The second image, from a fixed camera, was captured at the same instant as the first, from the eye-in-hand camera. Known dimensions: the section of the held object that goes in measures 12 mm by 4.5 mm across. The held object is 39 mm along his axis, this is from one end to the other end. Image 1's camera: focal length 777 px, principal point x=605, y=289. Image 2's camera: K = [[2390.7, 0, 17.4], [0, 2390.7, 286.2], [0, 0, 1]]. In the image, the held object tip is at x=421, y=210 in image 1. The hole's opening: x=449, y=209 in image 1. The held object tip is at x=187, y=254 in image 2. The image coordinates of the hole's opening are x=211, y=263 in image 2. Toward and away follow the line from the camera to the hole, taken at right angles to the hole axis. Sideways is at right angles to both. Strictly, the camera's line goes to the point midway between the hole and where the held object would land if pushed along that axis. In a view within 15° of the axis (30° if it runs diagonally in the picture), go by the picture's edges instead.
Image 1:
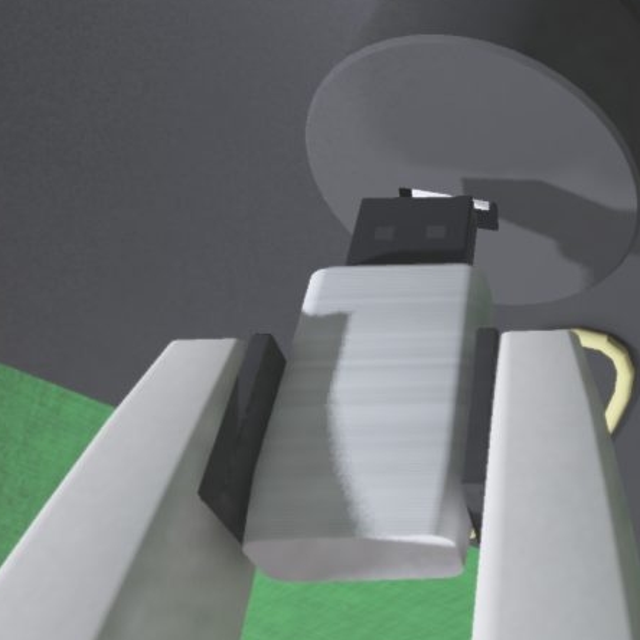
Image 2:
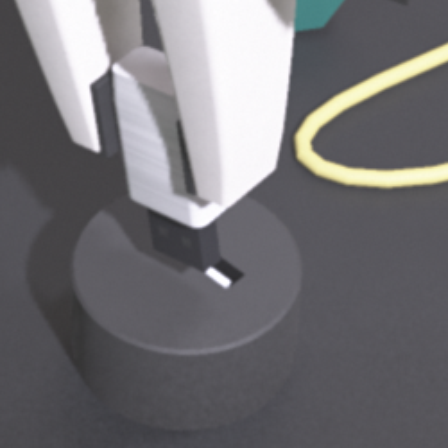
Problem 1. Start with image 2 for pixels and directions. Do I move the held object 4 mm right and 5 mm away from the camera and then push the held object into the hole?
Not yet. Tilt the held object's back end 8° right and 8° toward the camera, pivoting on its tip. Roll it 4° clockwise, as seen from its back end. Then make that move, and push it straight in.
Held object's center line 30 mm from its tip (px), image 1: x=376, y=453
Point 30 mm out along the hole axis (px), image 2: x=216, y=143
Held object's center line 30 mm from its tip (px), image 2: x=166, y=116
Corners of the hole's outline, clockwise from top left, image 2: x=176, y=252, x=195, y=238, x=246, y=274, x=227, y=289
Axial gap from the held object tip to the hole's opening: 8 mm
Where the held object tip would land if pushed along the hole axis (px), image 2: x=186, y=284
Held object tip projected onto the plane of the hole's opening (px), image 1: x=441, y=167
